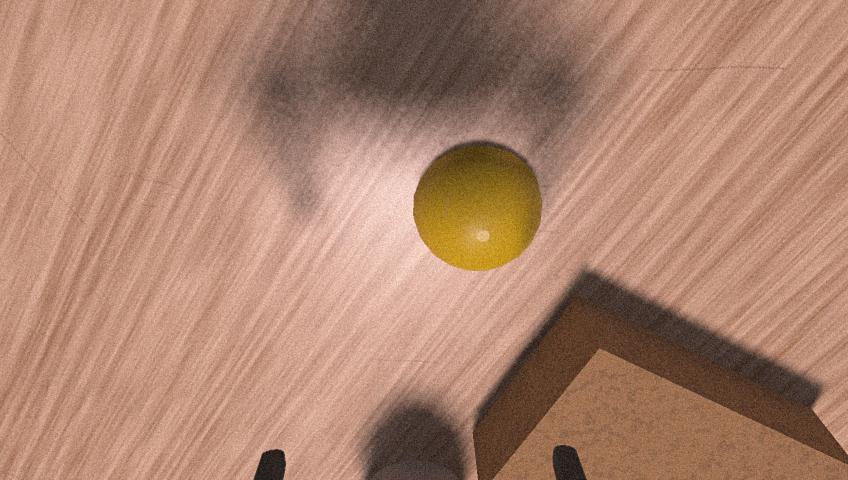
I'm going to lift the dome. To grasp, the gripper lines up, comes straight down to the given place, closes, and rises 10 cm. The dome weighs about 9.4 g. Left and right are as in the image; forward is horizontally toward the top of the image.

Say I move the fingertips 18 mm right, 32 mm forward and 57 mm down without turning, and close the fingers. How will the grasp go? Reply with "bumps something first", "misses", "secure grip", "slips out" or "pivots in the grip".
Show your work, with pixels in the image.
Open fingertips: [372, 223] and [587, 221]
Their height above the table: 14 mm
Way in: clear.
The fingers overlap it by 5 mm from their tips.
They meet a corner or a slope.
That's too steep for friction to hold.
Answer: slips out
